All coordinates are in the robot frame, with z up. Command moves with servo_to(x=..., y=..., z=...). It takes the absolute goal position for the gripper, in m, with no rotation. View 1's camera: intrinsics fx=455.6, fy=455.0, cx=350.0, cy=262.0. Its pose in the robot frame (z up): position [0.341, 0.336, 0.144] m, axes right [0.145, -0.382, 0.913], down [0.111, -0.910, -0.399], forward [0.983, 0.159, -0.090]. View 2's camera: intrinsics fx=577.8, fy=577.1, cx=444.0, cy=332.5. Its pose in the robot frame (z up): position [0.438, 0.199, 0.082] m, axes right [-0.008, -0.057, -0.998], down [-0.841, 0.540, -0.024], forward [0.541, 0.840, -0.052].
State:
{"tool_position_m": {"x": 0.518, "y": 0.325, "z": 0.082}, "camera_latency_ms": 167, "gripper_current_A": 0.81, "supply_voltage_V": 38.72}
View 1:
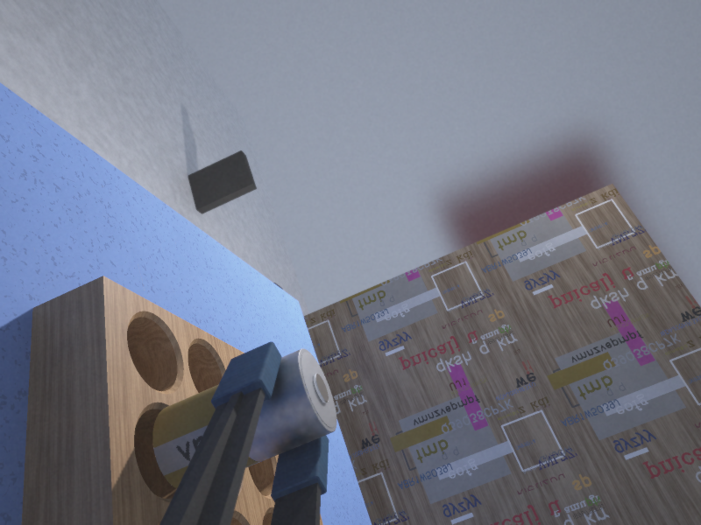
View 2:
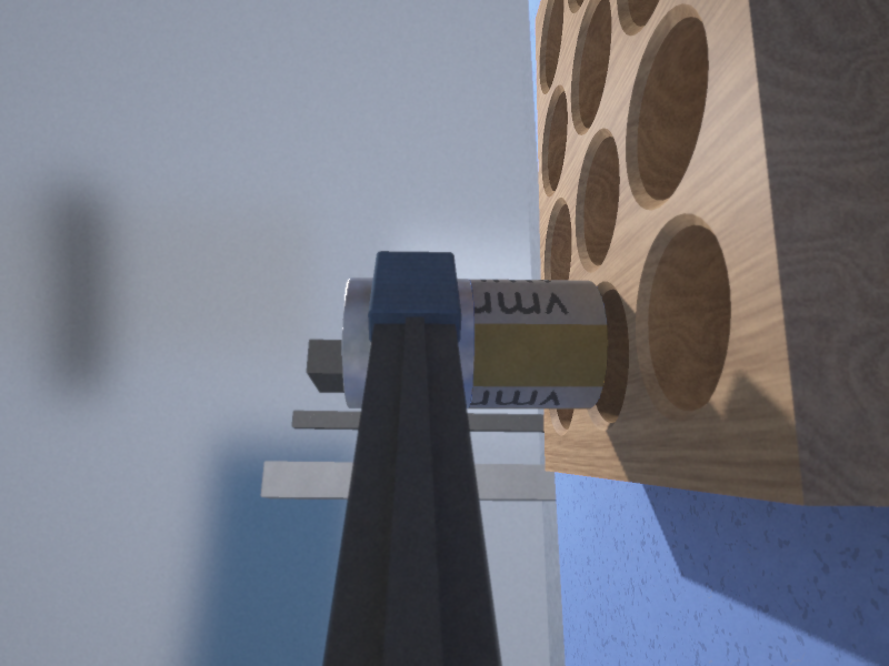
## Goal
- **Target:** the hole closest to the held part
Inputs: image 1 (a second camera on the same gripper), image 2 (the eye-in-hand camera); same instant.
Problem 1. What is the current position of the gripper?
{"x": 0.518, "y": 0.325, "z": 0.082}

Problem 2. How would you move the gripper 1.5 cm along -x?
servo_to(x=0.503, y=0.325, z=0.082)
